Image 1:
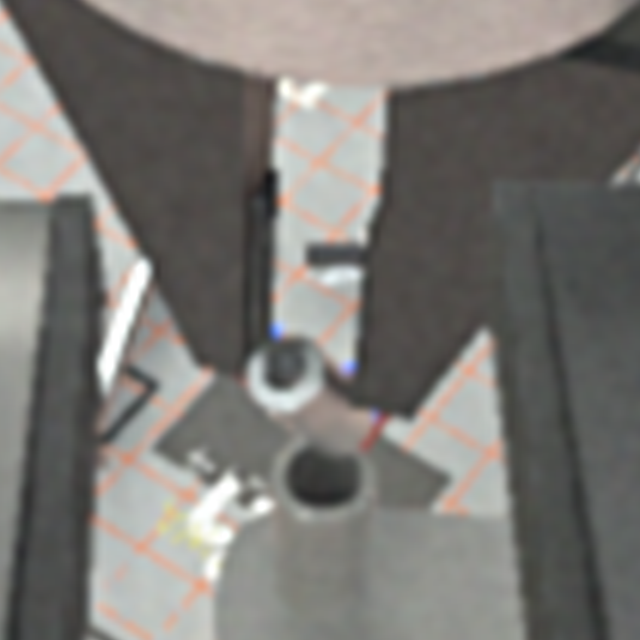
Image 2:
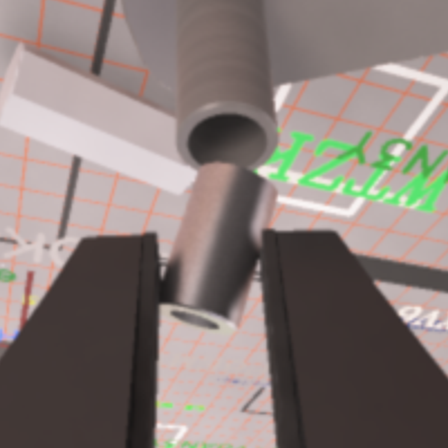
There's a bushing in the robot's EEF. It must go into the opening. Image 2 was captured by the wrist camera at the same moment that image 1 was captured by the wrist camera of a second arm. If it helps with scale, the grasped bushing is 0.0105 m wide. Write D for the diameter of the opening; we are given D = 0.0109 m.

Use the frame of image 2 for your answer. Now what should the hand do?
Swing the bushing's back end 19° right and 16° closer to the camera, pivoting on its tip. Shift the bushing 1.0 mm left and 3.0 mm farther from the camera. Then push it straight in.
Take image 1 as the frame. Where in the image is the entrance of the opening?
(323, 476)
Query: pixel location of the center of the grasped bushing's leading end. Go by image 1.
(337, 419)
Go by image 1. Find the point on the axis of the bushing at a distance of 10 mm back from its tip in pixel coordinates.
(309, 392)
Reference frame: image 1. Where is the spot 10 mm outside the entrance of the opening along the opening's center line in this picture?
(324, 437)
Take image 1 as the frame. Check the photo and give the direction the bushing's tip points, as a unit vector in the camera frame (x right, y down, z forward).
[0.37, 0.34, 0.86]
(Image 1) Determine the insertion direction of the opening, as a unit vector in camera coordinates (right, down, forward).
[-0.02, 0.55, 0.84]
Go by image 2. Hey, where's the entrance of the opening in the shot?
(227, 144)
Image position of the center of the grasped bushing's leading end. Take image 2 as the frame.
(237, 185)
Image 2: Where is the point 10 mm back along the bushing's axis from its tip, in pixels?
(214, 258)
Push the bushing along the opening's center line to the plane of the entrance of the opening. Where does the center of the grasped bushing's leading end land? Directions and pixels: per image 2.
(234, 126)
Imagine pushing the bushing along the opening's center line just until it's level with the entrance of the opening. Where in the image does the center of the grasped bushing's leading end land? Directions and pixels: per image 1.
(335, 459)
